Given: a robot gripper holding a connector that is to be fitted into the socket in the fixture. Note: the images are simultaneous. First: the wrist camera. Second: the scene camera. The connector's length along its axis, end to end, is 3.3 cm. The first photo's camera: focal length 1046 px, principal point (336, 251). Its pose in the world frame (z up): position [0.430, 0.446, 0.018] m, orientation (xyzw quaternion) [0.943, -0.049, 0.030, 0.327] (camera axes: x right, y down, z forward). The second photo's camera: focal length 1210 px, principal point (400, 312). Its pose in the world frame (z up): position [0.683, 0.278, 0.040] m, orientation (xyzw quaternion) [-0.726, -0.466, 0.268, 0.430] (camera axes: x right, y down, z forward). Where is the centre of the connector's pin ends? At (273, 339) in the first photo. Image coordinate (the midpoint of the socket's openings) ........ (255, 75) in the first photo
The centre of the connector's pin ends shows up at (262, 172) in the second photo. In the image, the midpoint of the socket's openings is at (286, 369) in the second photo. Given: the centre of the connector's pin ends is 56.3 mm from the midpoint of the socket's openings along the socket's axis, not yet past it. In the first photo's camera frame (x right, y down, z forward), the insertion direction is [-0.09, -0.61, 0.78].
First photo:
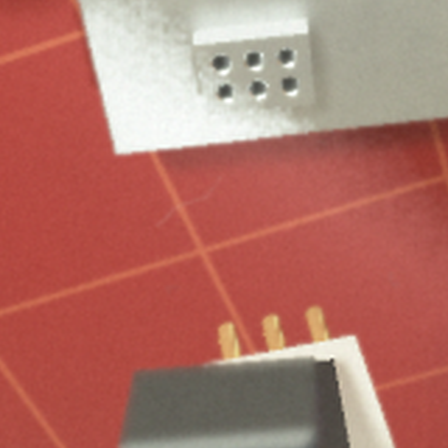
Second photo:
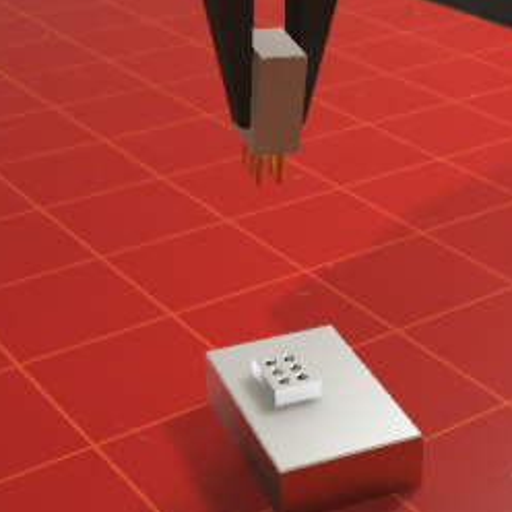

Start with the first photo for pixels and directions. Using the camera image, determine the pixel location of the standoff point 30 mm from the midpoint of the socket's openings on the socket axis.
(262, 183)
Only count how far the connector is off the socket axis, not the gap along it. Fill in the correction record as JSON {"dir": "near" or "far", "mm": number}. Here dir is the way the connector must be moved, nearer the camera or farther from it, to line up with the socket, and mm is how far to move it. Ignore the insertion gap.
{"dir": "near", "mm": 3.9}
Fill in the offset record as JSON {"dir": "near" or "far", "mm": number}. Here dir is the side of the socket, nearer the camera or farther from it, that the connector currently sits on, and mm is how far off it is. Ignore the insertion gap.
{"dir": "far", "mm": 3.9}
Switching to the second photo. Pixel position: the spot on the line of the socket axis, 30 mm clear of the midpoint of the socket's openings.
(282, 267)
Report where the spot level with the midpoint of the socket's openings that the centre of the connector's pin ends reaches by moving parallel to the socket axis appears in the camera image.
(272, 372)
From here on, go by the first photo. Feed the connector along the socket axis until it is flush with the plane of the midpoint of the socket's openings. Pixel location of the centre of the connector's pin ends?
(258, 97)
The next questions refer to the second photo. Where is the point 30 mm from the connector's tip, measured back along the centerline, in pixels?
(270, 54)
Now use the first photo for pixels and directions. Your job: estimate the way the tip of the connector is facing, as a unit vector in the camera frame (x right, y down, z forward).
[-0.20, -0.54, 0.82]
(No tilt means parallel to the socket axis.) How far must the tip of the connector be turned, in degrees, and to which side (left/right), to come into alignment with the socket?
6 degrees, right
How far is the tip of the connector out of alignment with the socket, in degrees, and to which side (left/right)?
6 degrees, left
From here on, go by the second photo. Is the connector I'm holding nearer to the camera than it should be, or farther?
It's nearer than it should be.
